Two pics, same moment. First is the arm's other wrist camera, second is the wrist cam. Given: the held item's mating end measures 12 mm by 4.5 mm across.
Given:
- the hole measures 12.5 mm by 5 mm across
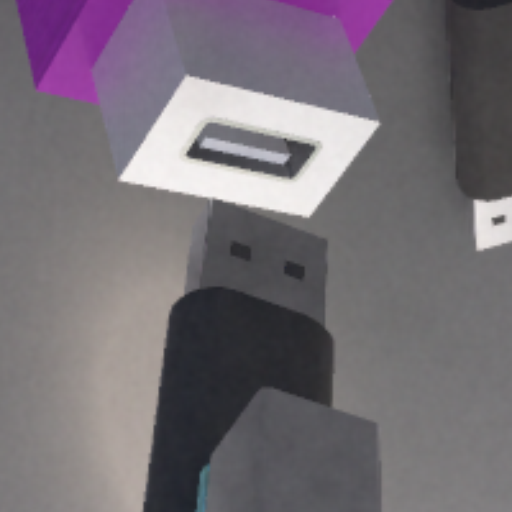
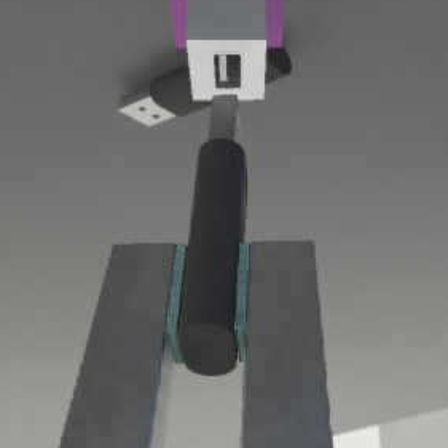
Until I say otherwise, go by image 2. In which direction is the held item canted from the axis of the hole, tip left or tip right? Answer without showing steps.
right
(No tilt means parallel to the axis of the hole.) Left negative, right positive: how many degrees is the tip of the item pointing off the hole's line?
3°
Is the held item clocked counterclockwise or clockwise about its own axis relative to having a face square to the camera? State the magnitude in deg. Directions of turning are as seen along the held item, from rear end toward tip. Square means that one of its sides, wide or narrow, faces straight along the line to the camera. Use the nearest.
8° counterclockwise
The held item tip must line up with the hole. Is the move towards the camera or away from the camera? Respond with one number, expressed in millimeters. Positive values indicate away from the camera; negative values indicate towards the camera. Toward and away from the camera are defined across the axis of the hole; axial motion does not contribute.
+2.0
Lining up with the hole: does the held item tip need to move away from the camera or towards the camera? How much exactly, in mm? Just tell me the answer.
2.0 mm away
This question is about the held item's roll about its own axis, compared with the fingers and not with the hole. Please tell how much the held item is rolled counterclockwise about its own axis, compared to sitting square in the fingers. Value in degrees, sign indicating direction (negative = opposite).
0
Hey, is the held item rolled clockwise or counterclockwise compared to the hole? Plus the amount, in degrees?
4° counterclockwise
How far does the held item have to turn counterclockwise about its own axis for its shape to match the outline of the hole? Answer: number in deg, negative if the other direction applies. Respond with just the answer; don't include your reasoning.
-4
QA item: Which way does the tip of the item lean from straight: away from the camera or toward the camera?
The tip leans 17° away from the camera.
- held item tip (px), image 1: (260, 232)
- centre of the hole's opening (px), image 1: (251, 150)
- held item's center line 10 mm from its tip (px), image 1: (254, 311)
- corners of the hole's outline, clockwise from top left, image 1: (207, 120), (318, 145), (293, 179), (183, 156)
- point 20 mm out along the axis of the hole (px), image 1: (302, 309)
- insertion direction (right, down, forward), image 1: [-0.30, -0.75, 0.60]
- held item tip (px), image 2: (227, 117)
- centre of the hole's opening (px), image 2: (227, 71)
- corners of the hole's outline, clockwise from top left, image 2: (213, 54), (240, 54), (240, 88), (215, 88)
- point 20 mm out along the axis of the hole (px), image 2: (227, 166)
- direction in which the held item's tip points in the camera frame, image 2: [-0.02, -0.70, 0.72]
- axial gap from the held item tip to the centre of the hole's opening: 11.1 mm
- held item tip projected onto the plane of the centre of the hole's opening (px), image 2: (227, 66)
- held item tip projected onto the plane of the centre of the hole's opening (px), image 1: (234, 146)
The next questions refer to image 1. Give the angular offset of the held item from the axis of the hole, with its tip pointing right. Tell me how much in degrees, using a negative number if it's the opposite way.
+15
